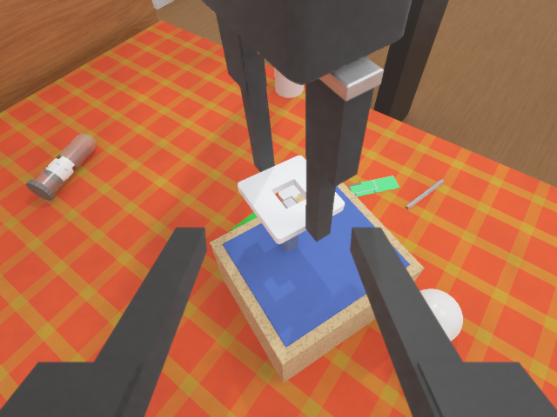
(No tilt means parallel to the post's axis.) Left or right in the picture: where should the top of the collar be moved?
Left
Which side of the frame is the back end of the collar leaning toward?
Right
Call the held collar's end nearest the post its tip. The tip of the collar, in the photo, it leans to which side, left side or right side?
left
